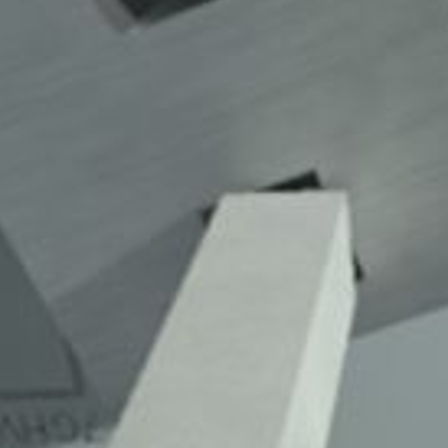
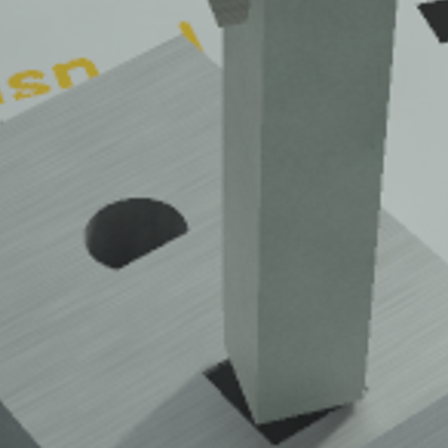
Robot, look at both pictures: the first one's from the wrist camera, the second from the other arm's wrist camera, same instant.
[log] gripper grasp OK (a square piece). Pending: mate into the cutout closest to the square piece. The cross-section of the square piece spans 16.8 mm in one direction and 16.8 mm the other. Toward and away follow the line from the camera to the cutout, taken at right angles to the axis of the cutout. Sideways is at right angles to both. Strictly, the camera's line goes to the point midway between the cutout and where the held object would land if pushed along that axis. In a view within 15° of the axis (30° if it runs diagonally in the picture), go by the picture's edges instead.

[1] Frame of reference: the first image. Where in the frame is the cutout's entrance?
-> (283,246)
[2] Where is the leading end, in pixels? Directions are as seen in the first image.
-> (291,245)
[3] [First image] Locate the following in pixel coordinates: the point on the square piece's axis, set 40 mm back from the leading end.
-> (244,392)
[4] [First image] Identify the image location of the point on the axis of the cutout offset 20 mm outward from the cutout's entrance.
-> (257,309)
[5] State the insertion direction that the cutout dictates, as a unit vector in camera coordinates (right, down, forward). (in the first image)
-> [0.04, -0.43, 0.90]
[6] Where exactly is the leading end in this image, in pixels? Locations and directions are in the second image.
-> (292,374)
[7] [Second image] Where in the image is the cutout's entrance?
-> (285,381)
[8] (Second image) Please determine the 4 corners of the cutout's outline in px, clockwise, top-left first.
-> (205,373), (295,321), (365,388), (274,443)
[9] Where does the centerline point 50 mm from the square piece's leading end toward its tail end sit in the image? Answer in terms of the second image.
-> (301,136)
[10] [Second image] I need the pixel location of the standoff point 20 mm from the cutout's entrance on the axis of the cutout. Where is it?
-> (283,292)
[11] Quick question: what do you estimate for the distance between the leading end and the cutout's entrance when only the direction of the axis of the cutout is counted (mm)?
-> 1 mm
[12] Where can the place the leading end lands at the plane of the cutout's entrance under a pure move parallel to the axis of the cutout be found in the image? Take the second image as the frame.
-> (292,377)
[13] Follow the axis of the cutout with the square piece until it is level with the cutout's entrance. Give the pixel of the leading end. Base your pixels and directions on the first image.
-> (292,243)
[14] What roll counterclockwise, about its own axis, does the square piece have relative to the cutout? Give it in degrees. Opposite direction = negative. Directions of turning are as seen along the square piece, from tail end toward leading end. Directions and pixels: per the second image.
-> -20
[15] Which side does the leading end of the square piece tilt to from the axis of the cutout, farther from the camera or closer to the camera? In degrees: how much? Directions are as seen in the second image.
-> farther, 1°
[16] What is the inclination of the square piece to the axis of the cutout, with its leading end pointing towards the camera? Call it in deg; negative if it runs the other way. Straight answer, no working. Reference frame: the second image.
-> -1
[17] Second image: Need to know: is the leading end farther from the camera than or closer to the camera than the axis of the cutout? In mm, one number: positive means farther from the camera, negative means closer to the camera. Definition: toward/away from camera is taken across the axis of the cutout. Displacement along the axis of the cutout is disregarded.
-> 1
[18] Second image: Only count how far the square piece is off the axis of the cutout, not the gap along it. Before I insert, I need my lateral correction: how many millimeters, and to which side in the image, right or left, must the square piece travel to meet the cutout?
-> 1 mm, left
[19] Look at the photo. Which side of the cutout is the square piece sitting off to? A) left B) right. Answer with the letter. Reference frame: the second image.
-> B
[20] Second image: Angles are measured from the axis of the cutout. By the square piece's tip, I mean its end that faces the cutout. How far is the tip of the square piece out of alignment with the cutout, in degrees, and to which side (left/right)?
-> 2 degrees, left
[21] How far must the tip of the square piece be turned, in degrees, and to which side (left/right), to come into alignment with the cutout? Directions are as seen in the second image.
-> 2 degrees, right
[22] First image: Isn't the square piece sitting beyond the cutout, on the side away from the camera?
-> No
